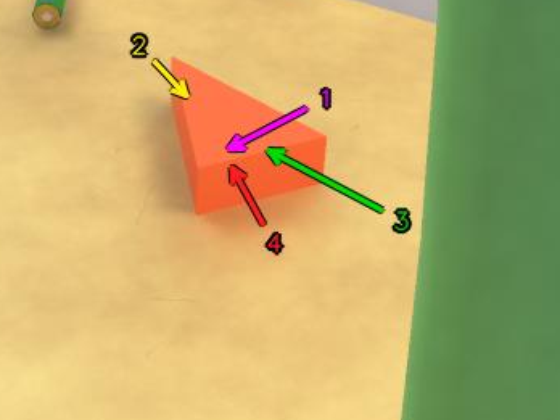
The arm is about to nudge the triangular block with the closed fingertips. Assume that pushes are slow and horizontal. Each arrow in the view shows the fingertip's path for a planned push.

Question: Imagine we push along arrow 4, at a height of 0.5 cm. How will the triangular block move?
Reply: It slides along with almost no turn.
